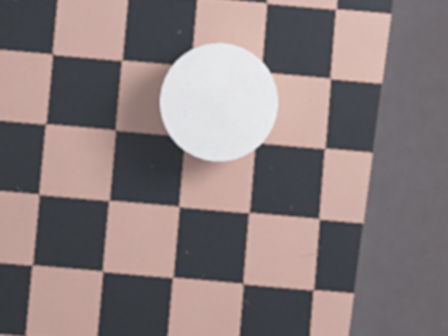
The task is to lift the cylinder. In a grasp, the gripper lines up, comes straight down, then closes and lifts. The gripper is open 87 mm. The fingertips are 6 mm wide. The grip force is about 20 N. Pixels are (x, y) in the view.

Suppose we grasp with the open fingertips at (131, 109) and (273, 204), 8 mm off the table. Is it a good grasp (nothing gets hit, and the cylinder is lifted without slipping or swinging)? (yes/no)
no
